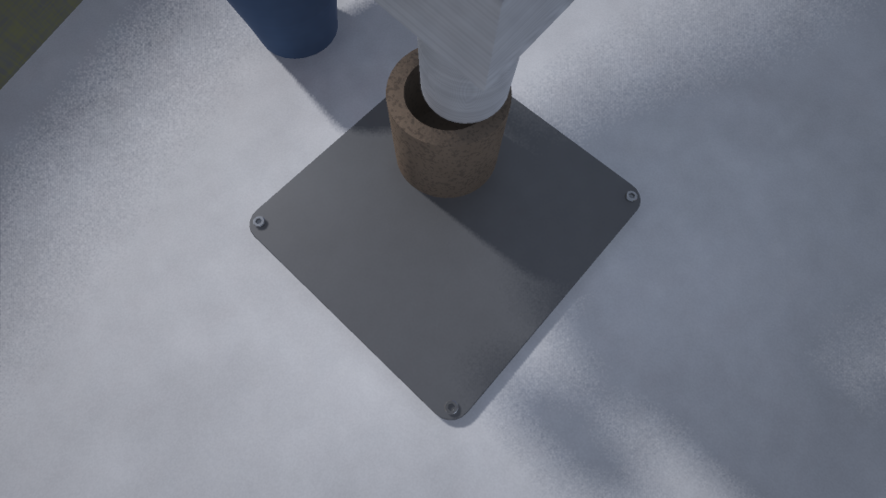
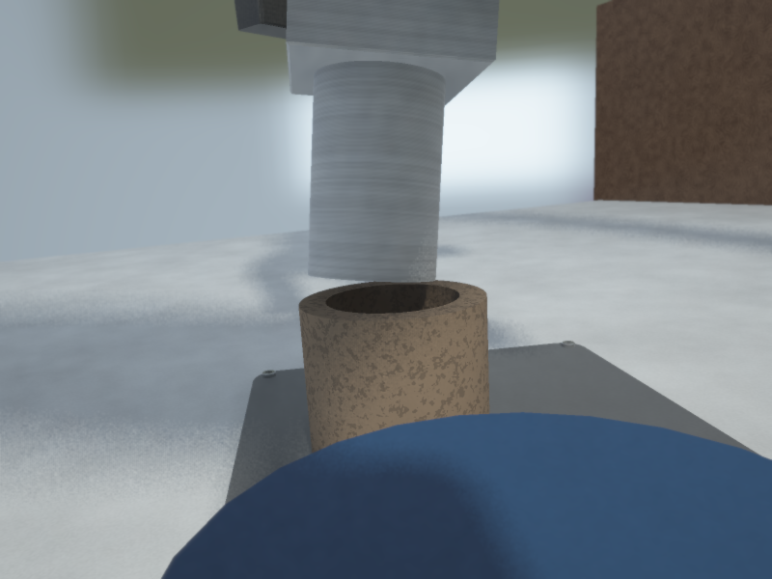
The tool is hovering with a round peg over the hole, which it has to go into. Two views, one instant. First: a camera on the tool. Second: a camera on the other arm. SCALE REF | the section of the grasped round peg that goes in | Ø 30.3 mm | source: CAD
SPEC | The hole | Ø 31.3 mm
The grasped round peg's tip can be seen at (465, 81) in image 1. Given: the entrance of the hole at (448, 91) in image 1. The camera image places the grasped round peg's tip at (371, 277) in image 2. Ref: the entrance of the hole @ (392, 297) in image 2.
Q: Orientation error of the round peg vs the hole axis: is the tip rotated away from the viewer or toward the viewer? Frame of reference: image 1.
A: away
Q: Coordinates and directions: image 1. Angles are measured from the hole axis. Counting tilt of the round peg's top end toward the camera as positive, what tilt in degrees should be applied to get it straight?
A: -9°
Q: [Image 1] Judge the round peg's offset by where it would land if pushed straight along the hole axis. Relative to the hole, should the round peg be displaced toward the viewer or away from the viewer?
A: Toward the viewer
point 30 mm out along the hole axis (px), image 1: (451, 22)
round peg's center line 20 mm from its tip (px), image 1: (469, 45)
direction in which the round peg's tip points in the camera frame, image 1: [-0.01, 0.17, 0.98]
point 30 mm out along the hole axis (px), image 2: (385, 166)
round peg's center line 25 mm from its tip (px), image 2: (376, 170)
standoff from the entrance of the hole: 4.5 mm
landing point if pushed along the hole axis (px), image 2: (373, 295)
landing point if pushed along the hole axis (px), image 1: (464, 90)
